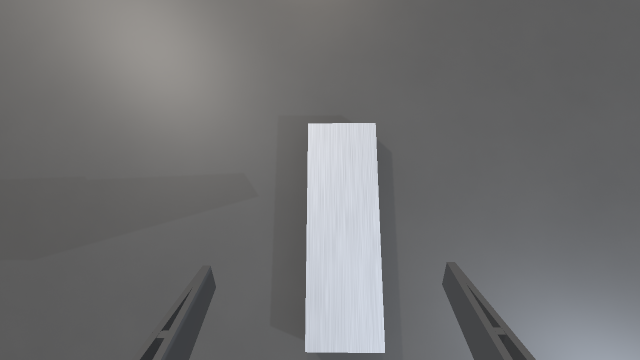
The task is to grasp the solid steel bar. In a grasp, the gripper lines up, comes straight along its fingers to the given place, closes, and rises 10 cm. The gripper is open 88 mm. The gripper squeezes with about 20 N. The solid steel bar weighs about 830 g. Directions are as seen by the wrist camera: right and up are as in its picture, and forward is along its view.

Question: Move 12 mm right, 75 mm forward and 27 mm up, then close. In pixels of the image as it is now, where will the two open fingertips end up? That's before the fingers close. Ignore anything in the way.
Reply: (274, 195) and (413, 192)

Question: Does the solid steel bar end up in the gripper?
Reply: Yes.
